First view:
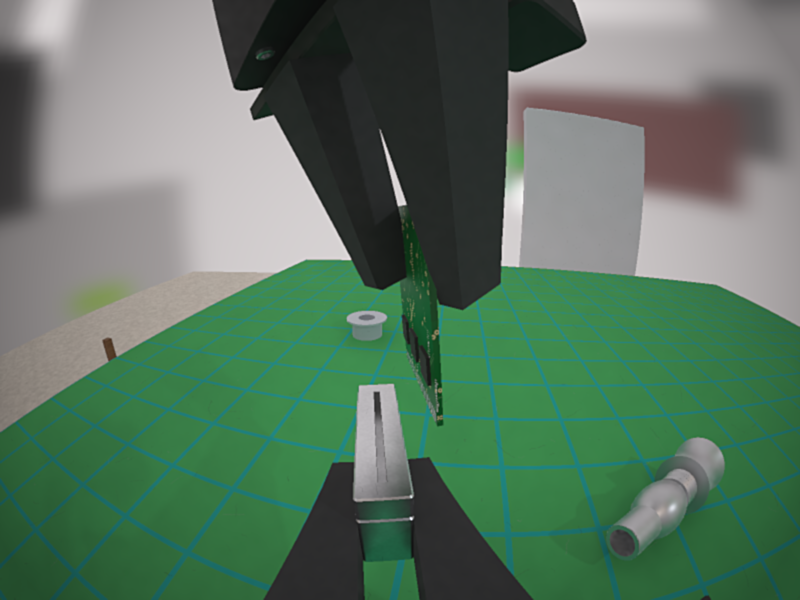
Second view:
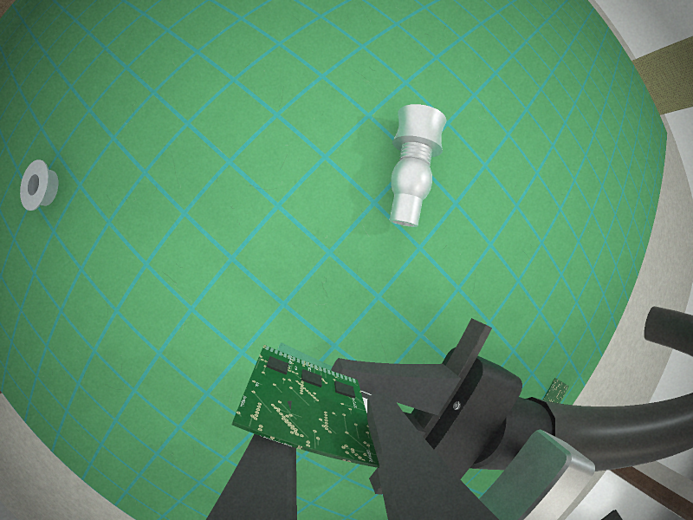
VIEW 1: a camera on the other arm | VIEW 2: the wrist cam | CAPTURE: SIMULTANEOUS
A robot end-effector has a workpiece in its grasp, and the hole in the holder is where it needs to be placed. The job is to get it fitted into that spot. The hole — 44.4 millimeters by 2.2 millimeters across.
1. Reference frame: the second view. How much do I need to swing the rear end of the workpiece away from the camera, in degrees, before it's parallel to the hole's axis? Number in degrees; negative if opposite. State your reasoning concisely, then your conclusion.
If it were straight, the workpiece would be seen about 23° from end-on
It's seen about 27° from end-on
Its rear end leans 27 - 23 = 4° away from the camera, so its leading end points toward the camera
So: -4
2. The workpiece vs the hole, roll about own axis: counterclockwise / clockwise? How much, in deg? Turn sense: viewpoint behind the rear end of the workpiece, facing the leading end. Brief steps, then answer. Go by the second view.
Across its leading end, its midline runs from (264, 346) to (356, 380)
Matched to the hole, that would run from (265, 343) to (354, 383)
So it's rolled about 4° counterclockwise
So: 4° counterclockwise
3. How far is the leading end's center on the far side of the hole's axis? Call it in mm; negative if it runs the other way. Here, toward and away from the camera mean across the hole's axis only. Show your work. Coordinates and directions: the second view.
The second view: leading end at (311, 364), hole at (322, 394)
The first view: leading end at (421, 385), hole at (378, 428)
Let g be the gap along the axis, d the offset away from the second view's camera, and s the offset to the right in the second view
s ≈ -5.0 mm
In the second view it looks -13.1 mm out along the axis: 0.47 g + 0.88 d + 0.03 s = -13.1
In the first view it looks 12.2 mm out along the axis: 0.83 g - 0.25 d - 0.5 s = 12.2
Solving: g = 6.2 mm, d = -18.1 mm
So: -18.1
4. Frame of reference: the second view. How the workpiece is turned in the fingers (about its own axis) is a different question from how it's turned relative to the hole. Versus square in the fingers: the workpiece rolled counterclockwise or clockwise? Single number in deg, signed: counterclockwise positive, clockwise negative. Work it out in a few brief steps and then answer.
Across its leading end, its midline runs from (264, 346) to (356, 380)
Square in the fingers, that would run from (261, 366) to (360, 360)
So it's rolled about 27° clockwise
So: -27
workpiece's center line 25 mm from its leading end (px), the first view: (415, 307)
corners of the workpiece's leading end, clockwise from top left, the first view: (406, 357), (411, 357), (443, 425), (436, 426)
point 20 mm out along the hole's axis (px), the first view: (375, 363)
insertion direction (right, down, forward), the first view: [0.02, 0.97, 0.23]
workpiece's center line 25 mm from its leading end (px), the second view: (310, 396)
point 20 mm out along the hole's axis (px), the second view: (323, 416)
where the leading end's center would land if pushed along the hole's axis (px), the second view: (311, 359)
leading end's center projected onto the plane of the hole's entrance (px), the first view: (421, 402)
